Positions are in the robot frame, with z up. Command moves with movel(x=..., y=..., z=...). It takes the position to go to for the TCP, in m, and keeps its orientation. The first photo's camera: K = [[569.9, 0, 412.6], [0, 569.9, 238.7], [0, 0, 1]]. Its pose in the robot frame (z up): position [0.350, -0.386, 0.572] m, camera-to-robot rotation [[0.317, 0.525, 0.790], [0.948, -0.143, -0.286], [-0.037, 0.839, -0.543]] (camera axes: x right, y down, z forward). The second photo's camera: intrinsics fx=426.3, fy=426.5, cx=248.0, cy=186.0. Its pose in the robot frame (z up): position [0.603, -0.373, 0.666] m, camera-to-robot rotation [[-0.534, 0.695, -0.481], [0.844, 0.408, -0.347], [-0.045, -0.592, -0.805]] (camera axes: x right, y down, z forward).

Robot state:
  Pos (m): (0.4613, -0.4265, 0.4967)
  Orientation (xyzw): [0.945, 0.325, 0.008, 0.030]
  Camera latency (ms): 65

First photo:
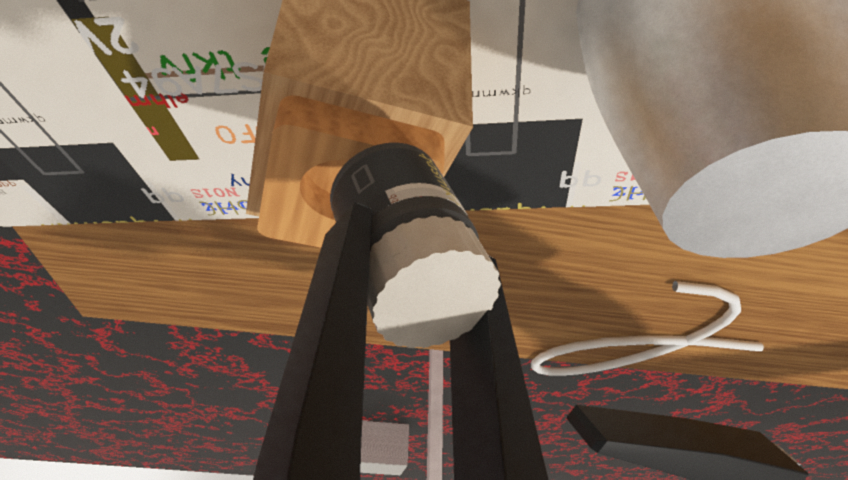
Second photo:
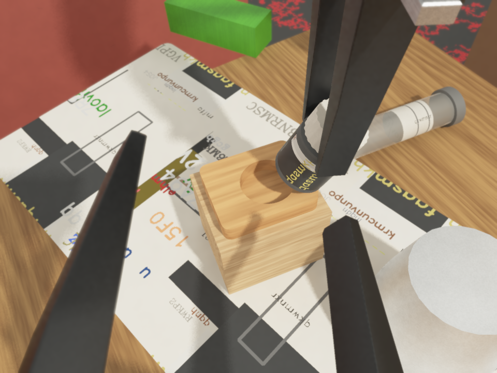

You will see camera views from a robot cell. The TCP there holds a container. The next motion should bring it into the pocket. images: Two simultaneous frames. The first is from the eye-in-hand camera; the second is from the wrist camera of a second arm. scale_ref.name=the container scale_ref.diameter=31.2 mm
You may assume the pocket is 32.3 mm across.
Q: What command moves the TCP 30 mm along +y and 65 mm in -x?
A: movel(x=0.3963, y=-0.3965, z=0.4967)

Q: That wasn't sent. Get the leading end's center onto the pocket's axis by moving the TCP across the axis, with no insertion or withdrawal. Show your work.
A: Now at (0.4613, -0.4265, 0.4967)
Move by (0.0100, -0.0148, 0.0000)
x: 0.4613 + 0.0100 = 0.4713
y: -0.4265 - 0.0148 = -0.4413
z: 0.4967 + 0.0000 = 0.4967
Final answer: movel(x=0.4713, y=-0.4413, z=0.4967)
